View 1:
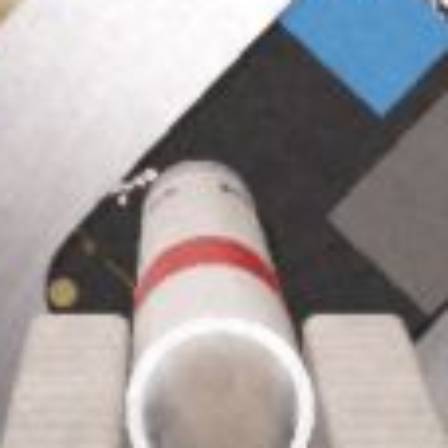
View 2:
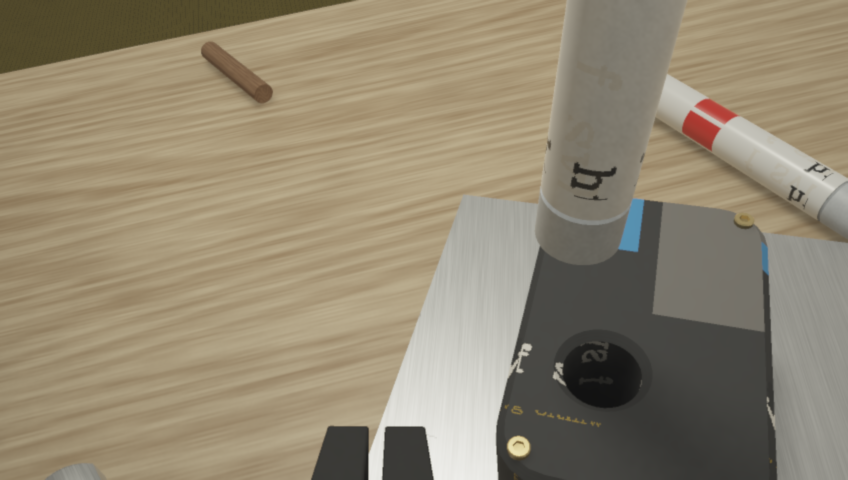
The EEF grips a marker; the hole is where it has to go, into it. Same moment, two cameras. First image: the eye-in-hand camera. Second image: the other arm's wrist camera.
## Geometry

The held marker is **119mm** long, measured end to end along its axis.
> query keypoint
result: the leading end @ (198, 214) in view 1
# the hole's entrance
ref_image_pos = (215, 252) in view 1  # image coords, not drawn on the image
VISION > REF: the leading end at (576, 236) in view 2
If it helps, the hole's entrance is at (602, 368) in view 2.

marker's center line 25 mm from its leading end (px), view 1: (202, 251)
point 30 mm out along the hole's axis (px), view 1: (205, 288)
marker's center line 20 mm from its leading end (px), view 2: (594, 150)
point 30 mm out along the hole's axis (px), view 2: (617, 272)
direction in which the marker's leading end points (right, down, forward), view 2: [0.02, 0.68, 0.73]
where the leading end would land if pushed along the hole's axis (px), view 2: (568, 335)
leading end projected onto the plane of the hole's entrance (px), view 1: (208, 187)
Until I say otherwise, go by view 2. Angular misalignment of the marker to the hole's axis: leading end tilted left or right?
left
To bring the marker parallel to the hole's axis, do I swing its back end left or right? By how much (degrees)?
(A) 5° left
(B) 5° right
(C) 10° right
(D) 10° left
A
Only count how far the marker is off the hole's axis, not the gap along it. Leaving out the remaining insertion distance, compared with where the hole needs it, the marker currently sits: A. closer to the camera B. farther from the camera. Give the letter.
B
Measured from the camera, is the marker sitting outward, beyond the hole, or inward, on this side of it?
Outward
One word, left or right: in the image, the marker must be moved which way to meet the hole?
right
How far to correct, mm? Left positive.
-7.5 mm
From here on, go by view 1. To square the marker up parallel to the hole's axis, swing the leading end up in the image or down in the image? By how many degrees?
2° down
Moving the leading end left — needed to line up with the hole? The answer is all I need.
no
